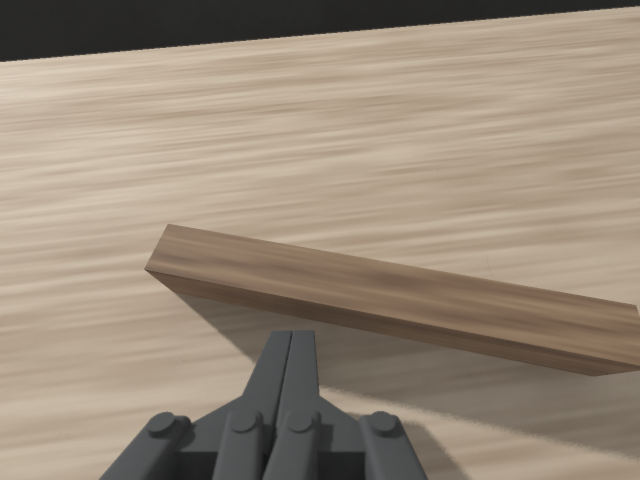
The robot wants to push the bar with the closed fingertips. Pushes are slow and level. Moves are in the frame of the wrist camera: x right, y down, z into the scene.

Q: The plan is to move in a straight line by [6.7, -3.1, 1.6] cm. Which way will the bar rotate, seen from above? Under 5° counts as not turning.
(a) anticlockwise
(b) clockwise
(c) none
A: a

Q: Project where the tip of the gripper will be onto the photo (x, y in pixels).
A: [481, 259]

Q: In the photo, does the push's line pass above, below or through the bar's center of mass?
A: Below it

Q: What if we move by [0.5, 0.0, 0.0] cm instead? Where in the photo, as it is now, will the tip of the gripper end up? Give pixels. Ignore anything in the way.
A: [309, 362]

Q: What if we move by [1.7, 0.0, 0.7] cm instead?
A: [345, 354]
